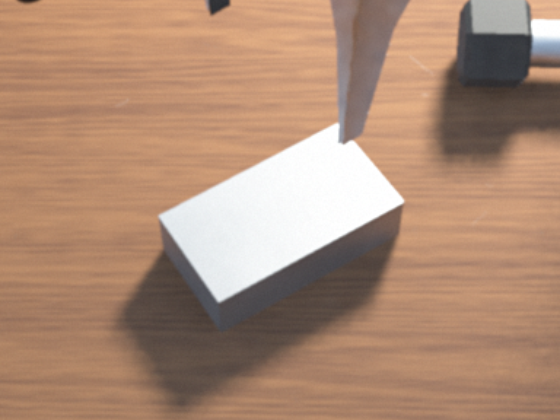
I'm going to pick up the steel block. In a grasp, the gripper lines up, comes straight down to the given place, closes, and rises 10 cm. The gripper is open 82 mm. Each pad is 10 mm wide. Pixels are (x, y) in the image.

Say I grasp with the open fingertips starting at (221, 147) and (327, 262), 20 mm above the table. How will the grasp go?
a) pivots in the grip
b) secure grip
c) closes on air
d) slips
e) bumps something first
b
